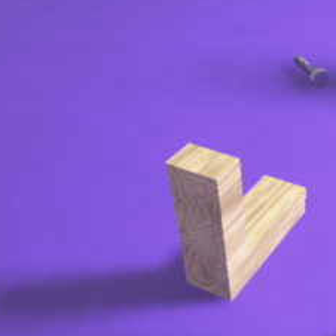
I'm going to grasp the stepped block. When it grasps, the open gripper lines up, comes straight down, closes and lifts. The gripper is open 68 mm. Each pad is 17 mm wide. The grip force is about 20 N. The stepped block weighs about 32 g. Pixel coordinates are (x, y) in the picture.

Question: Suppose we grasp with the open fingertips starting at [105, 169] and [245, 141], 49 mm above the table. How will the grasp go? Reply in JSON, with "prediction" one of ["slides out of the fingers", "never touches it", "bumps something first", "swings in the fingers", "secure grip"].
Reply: {"prediction": "never touches it"}
